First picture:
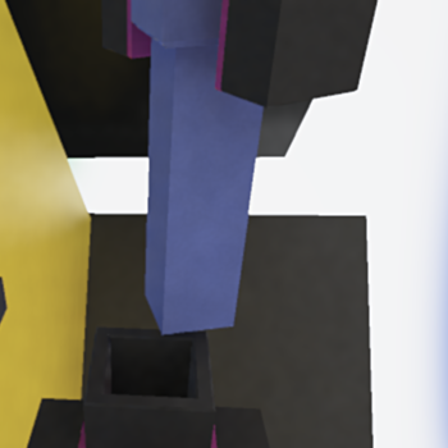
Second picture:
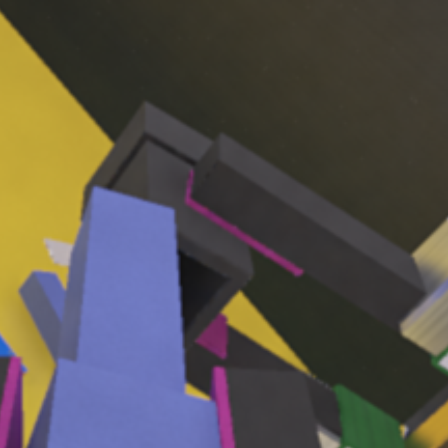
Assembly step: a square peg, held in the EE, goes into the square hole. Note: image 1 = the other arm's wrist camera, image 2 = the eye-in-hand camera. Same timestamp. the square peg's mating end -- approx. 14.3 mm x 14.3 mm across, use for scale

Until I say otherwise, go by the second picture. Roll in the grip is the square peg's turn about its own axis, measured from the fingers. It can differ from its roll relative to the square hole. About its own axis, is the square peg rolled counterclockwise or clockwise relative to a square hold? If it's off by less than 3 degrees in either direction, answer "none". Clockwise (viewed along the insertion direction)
clockwise
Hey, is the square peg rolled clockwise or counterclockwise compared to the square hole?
counterclockwise
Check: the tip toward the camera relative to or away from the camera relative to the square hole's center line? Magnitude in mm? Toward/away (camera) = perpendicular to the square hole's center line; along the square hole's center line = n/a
toward, 14 mm
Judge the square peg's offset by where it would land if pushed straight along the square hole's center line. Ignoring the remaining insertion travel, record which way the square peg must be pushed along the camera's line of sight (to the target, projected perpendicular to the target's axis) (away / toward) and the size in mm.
Away, 14 mm
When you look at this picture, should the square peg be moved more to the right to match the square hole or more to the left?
right
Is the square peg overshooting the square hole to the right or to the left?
left
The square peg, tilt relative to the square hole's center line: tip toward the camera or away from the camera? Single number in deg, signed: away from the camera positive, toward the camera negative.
0.0
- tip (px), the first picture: [187, 311]
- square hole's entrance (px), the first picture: [150, 364]
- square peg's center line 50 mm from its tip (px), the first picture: [207, 45]
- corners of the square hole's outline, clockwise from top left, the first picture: [110, 335], [192, 339], [195, 396], [103, 392]
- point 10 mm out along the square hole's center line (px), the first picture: [151, 321]
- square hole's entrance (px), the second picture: [165, 289]
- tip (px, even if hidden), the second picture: [121, 230]
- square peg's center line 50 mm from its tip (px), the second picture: [113, 424]
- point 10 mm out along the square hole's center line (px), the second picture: [167, 321]
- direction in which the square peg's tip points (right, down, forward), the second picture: [0.12, -0.48, 0.87]
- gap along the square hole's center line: 2 mm
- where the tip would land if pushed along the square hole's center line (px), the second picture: [121, 224]
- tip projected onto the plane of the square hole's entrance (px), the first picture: [186, 320]
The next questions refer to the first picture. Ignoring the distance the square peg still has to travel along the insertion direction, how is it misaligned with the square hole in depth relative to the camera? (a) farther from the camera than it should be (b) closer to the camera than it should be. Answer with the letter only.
a
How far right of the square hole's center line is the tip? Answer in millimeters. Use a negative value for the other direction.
7
